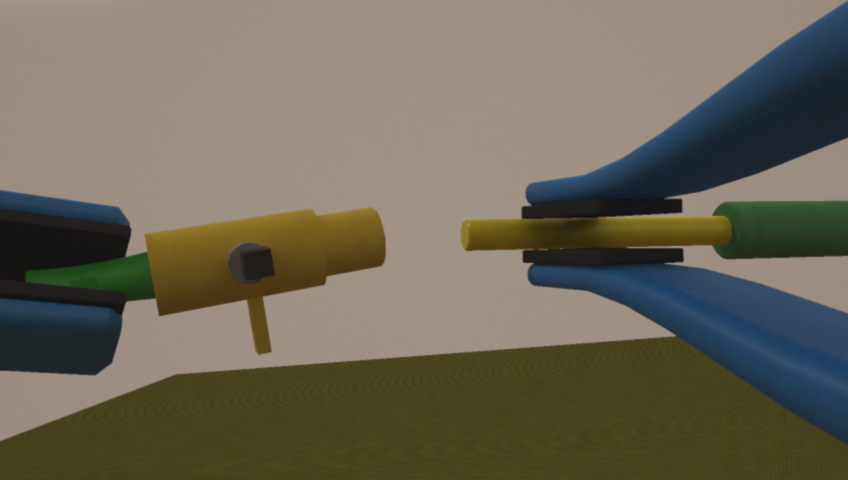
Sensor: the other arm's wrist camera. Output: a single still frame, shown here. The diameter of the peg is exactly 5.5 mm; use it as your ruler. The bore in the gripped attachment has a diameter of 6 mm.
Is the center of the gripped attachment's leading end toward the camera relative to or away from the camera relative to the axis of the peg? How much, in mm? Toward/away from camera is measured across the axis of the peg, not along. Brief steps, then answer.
Leading end at [376, 236], peg at [464, 235]
Gap along the axis ≈ 14.9 mm
Pushed straight on, it lands at [459, 235]
Its miss has a component of 5.4 px away from the camera
Scale that way ≈ 1.65 px/mm
Offset = 5.4 / 1.65 = 3.3 mm
So: 3.3 mm away

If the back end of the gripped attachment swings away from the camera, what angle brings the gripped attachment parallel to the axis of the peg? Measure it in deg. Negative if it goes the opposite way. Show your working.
If it were straight, the gripped attachment would be seen about 80° from end-on
It's seen about 74° from end-on
Its back end leans 80 - 74 = 6° toward the camera, so its leading end points away from the camera
So: 6

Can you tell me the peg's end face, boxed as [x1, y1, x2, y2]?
[460, 219, 469, 250]

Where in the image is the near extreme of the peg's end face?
[469, 235]

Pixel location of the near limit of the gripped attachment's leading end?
[385, 235]

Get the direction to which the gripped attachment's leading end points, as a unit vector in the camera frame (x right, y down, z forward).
[0.93, -0.16, 0.34]

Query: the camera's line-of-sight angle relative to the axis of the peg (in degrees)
73

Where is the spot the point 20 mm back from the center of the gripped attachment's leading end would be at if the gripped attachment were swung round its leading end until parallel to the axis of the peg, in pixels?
[258, 238]
